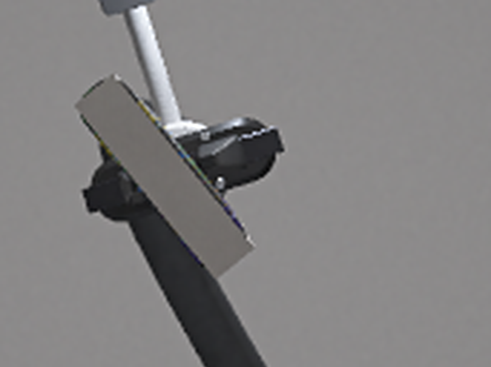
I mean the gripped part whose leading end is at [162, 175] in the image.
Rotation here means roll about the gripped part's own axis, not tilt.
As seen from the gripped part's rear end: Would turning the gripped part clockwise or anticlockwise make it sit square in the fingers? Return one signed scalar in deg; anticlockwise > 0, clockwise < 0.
21
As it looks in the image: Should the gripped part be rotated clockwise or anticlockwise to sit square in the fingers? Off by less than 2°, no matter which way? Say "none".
Clockwise
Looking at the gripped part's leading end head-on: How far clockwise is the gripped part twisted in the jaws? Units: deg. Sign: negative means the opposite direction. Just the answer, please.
-21
